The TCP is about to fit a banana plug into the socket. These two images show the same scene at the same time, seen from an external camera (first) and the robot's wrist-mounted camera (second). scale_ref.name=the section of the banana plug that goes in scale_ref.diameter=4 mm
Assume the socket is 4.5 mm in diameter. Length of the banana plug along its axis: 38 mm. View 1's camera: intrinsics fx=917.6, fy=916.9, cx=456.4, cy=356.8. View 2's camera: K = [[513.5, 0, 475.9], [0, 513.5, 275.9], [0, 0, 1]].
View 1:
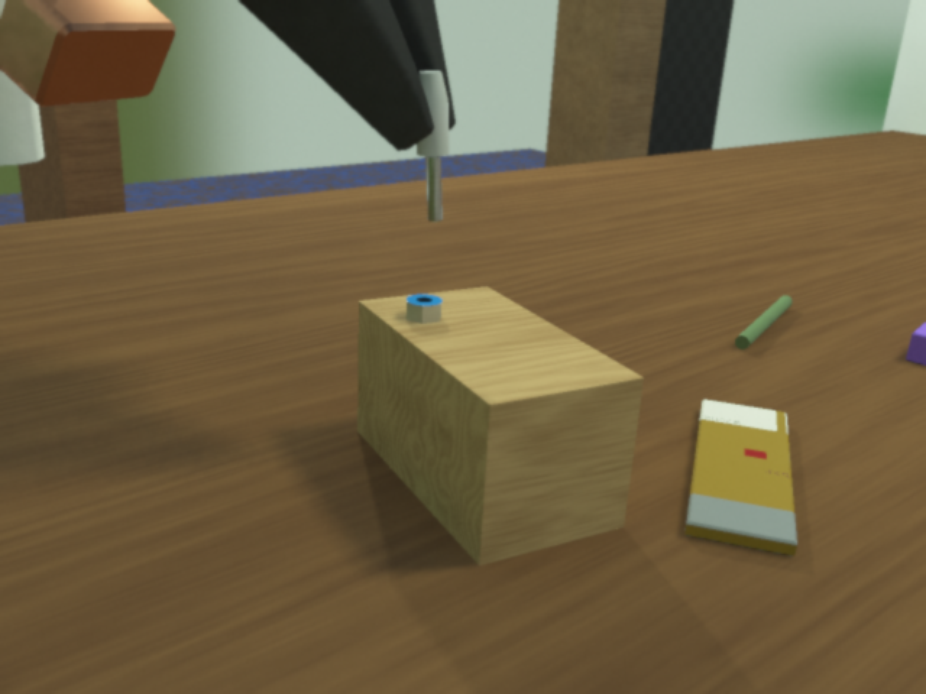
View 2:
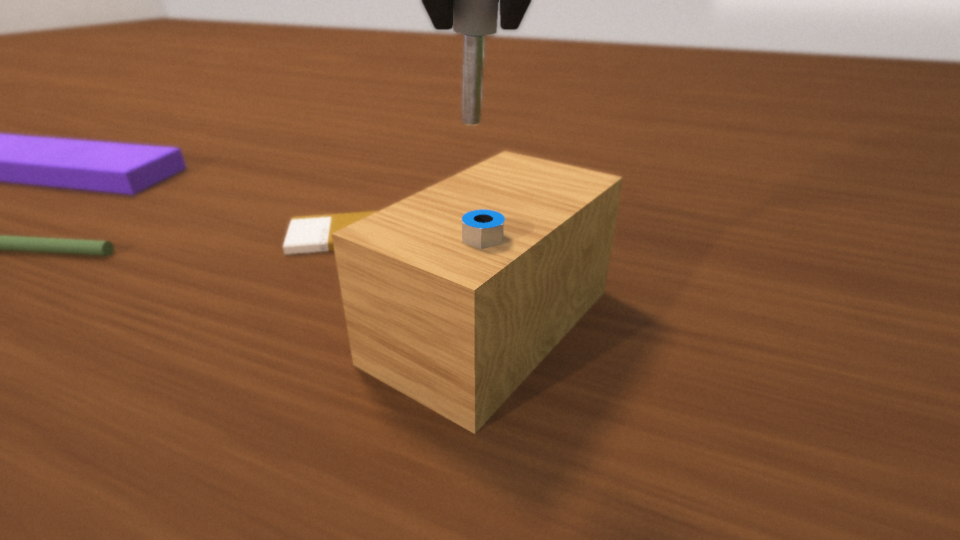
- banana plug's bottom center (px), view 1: (435, 221)
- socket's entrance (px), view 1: (424, 300)
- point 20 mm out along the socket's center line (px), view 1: (427, 228)
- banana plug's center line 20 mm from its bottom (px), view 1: (432, 146)
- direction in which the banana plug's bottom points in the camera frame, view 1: [0.02, 0.92, 0.38]
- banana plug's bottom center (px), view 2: (471, 123)
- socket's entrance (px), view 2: (483, 218)
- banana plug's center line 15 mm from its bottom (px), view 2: (473, 47)
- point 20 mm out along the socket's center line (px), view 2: (484, 132)
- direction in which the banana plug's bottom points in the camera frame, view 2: [-0.04, 0.82, 0.58]
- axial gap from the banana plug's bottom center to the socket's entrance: 21.6 mm
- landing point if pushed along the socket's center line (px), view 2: (471, 216)
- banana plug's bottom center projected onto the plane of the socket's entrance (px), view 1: (432, 298)
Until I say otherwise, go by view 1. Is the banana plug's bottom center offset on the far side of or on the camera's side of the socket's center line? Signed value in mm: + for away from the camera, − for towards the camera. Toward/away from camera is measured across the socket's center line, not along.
2.0
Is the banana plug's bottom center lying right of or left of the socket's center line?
right
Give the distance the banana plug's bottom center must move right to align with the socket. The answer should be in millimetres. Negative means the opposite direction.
-2.1
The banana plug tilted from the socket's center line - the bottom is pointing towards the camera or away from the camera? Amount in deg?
1 degree away
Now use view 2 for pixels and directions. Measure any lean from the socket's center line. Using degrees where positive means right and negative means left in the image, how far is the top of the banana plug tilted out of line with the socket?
2°
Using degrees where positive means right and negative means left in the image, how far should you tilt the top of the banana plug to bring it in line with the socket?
-2°
